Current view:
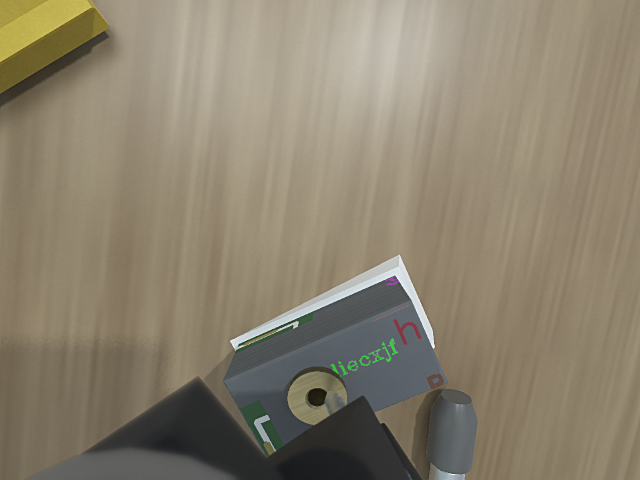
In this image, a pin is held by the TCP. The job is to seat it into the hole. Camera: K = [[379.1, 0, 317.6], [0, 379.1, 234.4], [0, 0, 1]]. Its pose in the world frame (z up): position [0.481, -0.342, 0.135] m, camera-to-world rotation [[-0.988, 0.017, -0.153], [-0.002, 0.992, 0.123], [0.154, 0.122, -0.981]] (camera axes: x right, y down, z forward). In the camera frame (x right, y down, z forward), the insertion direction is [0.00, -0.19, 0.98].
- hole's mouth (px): [317, 398]
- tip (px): [328, 392]
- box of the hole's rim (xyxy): [307, 389, 327, 407]
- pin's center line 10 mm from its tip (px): [335, 405]
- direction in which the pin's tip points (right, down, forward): [-0.15, 0.06, 0.99]

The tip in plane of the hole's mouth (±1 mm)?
yes
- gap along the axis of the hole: 0.3 mm
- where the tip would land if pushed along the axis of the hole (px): [328, 391]
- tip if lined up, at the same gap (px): [317, 399]
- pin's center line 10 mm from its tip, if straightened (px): [329, 414]

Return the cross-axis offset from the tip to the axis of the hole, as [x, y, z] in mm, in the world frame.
[3.2, 2.4, -0.7]

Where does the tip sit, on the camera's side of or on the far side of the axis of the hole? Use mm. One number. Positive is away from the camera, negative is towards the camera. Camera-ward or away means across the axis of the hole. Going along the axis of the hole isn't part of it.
-2.3

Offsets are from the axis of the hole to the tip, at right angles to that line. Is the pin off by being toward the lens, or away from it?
Toward the lens, 2.3 mm.

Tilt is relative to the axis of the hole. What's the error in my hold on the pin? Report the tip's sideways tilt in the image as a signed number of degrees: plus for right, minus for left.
-9°

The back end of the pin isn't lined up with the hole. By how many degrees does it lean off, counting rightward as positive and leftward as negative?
+9°

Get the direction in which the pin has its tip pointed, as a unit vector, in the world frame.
[0.00, 0.18, -0.98]

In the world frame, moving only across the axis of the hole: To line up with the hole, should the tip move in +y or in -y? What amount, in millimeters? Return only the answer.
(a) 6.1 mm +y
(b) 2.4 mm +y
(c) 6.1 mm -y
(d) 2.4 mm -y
b

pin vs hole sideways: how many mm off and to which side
3.3 mm, right

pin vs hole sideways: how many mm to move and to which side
3.3 mm, left

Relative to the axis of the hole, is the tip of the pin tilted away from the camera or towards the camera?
away

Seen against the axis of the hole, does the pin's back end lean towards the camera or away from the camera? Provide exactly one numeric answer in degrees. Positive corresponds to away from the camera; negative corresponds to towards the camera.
-14

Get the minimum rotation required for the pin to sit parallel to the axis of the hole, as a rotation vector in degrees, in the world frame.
[-14, 9, 2]

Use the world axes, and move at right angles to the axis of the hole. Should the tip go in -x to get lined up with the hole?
no
